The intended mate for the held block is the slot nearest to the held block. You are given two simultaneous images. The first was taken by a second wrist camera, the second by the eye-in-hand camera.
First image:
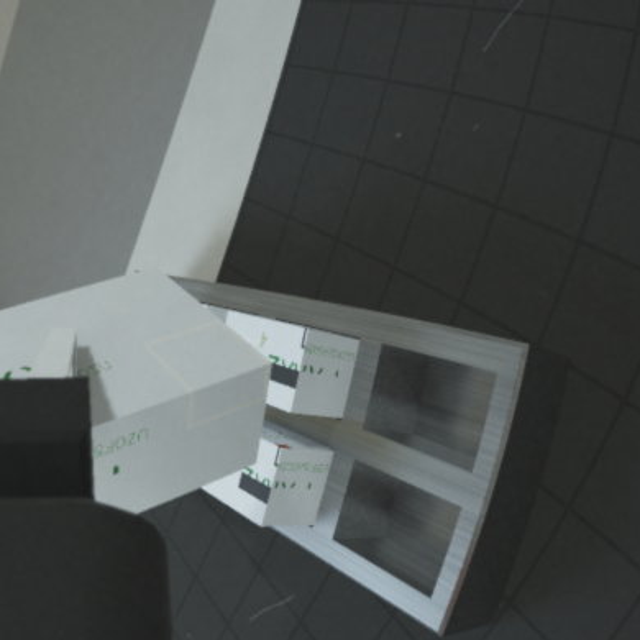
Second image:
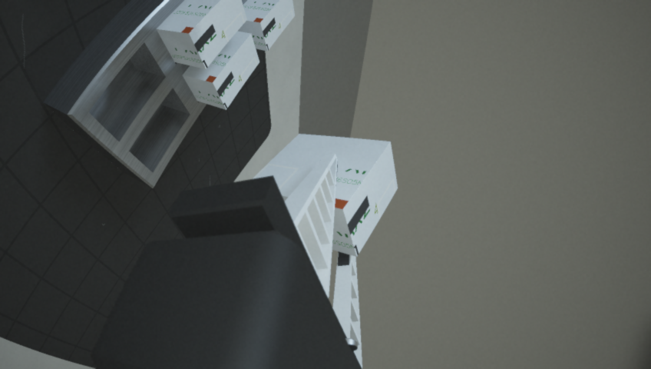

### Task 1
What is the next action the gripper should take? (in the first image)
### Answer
Swing the held block's back end 23.5° toward the top of the picture and 3.5° toward the viewer, pivoting on its leading end. Twist it 20.8° anticlockwise, as seen from its back end. Move the held block 2.4 mm toward the bottom of the picture. Then push it straight in.
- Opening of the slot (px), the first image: [425, 403]
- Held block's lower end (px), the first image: [205, 360]
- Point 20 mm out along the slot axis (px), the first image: [382, 397]
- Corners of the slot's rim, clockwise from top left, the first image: [381, 343], [497, 372], [472, 472], [362, 429]
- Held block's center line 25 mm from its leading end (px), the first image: [102, 395]
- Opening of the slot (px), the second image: [161, 131]
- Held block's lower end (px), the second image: [282, 179]
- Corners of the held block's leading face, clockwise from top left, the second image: [244, 186], [299, 133], [312, 174], [265, 228]
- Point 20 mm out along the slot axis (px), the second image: [186, 140]
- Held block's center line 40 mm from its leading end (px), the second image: [354, 193]
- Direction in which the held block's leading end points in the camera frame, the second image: [-0.81, -0.14, 0.56]
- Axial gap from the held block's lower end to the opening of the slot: 80.6 mm
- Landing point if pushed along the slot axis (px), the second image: [163, 132]
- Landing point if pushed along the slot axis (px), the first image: [426, 394]
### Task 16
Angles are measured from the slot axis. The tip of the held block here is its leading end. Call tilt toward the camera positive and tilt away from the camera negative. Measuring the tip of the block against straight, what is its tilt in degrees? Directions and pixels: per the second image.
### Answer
-22.4°
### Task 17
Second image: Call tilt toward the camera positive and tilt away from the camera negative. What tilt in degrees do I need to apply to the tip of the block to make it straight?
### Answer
+22.4°
